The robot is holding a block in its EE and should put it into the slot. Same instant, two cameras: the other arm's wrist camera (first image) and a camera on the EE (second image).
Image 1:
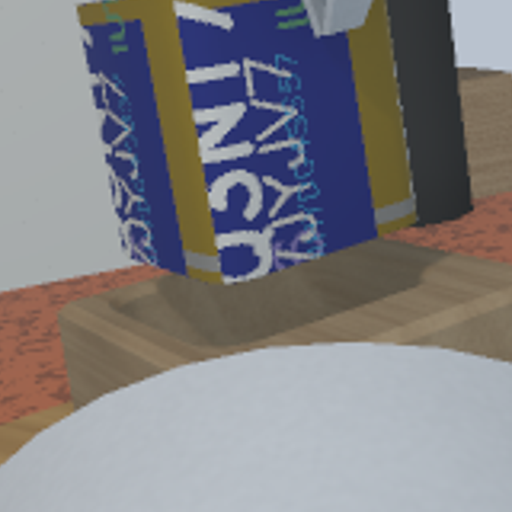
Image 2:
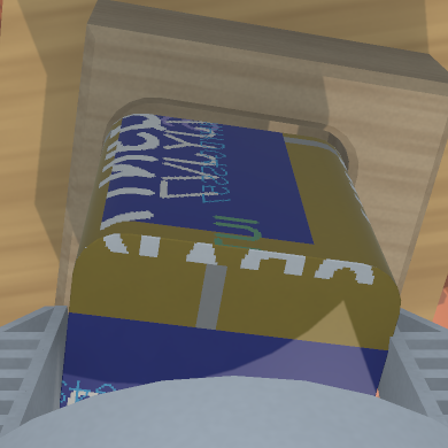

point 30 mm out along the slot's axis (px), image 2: (225, 308)
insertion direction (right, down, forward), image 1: [0.13, 0.98, 0.17]
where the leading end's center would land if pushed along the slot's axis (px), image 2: (210, 215)
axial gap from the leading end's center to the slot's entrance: 8 mm
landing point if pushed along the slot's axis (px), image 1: (274, 281)
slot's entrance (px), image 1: (268, 287)
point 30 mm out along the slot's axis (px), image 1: (243, 121)

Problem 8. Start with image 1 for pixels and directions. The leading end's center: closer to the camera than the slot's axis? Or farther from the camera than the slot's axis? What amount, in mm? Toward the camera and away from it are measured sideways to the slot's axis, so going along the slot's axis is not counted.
farther, 3 mm

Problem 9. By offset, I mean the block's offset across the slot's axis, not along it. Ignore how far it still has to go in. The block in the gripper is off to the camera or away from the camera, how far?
Away from the camera, 3 mm.
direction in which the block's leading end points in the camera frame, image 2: [-0.02, -0.44, 0.90]
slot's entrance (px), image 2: (218, 229)

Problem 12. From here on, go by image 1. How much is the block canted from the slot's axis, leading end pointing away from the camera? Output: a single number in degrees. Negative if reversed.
0
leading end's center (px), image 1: (267, 237)

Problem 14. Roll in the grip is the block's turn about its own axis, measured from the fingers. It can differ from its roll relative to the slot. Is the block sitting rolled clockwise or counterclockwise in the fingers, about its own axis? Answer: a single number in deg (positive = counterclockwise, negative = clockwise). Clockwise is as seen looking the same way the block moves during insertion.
-9

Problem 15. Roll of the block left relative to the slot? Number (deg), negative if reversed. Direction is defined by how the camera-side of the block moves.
-1
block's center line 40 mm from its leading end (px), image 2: (219, 362)
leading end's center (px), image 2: (211, 234)
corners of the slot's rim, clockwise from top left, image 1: (103, 299), (304, 240), (444, 273), (218, 351)
